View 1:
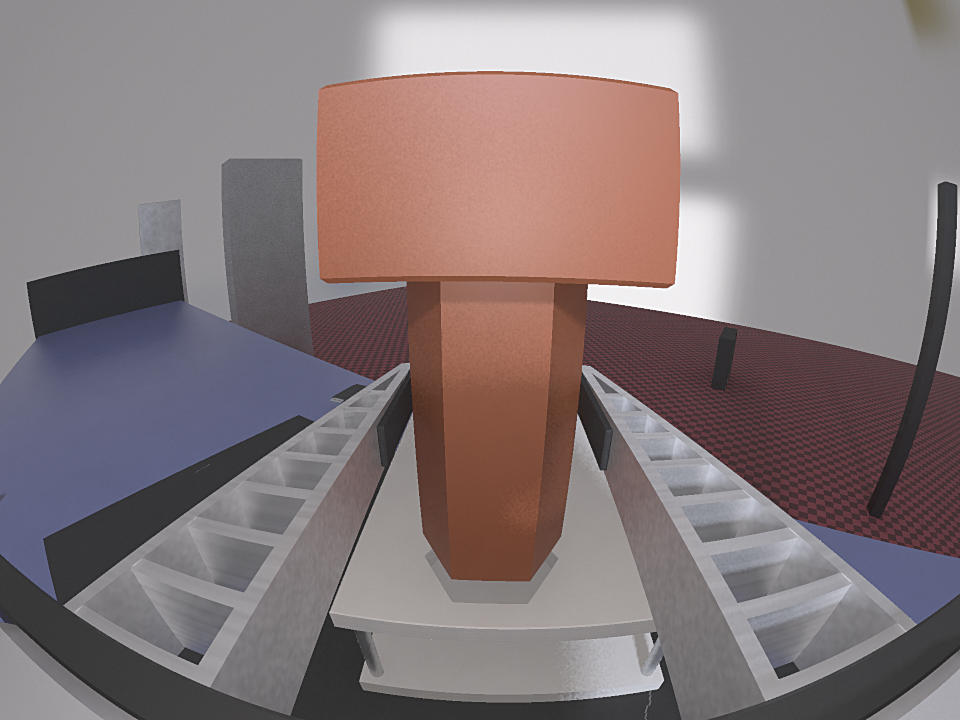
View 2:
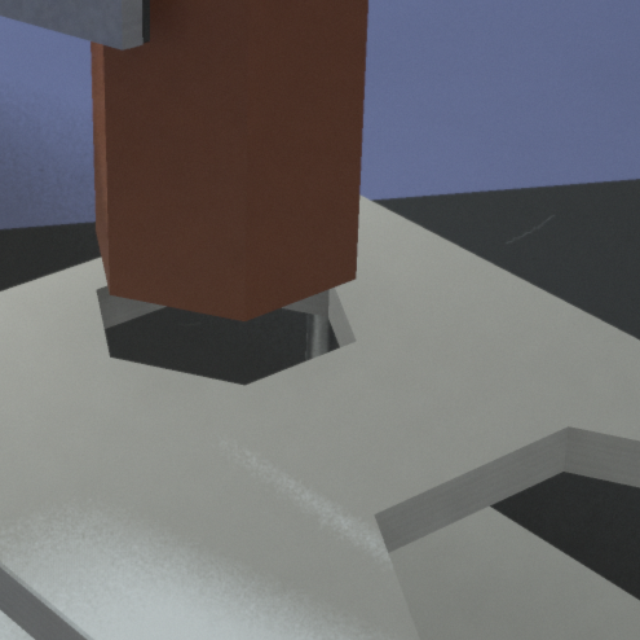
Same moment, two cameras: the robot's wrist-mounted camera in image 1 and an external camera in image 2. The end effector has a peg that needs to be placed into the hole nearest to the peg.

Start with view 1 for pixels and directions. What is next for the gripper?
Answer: It's lined up and straight, so push it straight in.
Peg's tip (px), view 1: [492, 536]
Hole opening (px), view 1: [491, 558]
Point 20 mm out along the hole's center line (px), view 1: [492, 511]
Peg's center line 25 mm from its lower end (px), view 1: [493, 468]
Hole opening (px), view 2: [223, 314]
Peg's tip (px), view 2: [223, 254]
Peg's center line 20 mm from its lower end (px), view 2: [224, 130]
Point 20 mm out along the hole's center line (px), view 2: [224, 195]
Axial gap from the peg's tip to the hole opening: 10.2 mm
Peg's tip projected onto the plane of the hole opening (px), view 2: [222, 314]
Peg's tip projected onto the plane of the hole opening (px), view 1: [491, 559]
